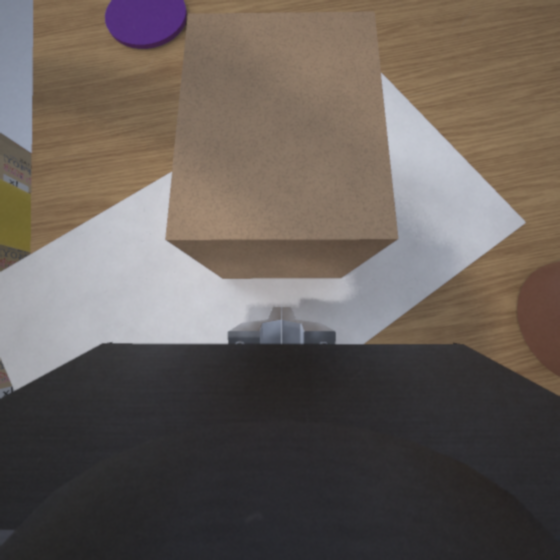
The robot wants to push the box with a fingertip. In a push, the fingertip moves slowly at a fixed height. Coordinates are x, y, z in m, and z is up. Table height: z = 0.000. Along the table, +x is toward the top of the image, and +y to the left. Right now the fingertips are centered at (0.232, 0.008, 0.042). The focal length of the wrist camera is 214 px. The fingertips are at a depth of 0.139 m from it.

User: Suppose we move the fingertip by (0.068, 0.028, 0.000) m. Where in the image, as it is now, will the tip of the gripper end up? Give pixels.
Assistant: (242, 226)

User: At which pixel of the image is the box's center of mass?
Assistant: (281, 175)

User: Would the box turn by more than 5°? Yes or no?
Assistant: Yes

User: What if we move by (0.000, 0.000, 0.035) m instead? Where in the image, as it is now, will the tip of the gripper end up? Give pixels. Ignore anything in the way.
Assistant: (281, 326)

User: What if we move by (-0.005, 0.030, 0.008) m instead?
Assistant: (232, 333)

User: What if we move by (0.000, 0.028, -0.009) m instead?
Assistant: (241, 324)

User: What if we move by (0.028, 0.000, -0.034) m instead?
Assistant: (281, 289)
